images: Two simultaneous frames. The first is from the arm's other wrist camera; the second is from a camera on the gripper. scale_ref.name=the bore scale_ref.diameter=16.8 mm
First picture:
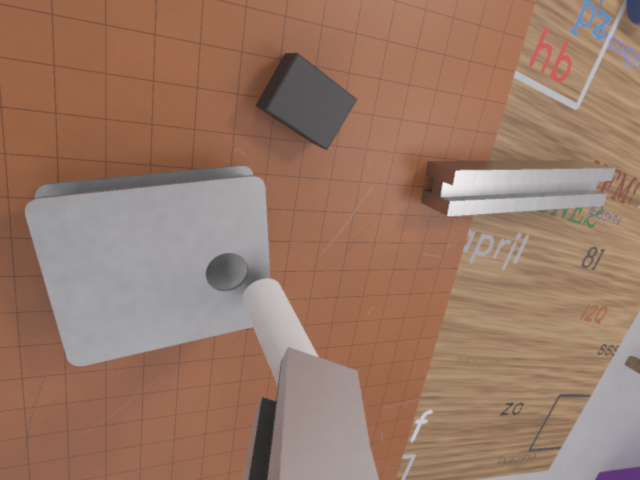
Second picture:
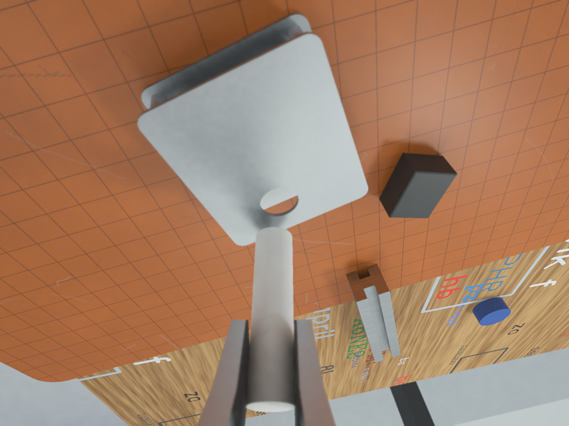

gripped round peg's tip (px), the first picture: x=262, y=294
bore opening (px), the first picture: x=227, y=272
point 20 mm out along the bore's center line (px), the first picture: x=238, y=296
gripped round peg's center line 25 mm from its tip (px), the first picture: x=283, y=339
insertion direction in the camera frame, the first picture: [-0.38, -0.36, 0.85]
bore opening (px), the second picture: x=279, y=202
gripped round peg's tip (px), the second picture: x=274, y=237
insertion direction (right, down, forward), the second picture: [-0.19, -0.70, 0.69]
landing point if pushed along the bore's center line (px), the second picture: x=271, y=226
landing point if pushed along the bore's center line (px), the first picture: x=257, y=286

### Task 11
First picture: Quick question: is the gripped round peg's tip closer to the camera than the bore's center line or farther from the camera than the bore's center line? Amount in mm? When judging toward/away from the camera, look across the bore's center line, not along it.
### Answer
farther, 12 mm

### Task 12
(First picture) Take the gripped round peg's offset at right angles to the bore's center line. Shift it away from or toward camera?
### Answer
Toward

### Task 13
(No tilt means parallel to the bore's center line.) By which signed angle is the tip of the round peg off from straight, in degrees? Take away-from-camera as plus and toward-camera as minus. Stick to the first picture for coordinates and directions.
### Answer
-12.5°

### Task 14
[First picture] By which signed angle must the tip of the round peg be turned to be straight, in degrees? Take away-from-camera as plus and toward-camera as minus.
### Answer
+12.5°
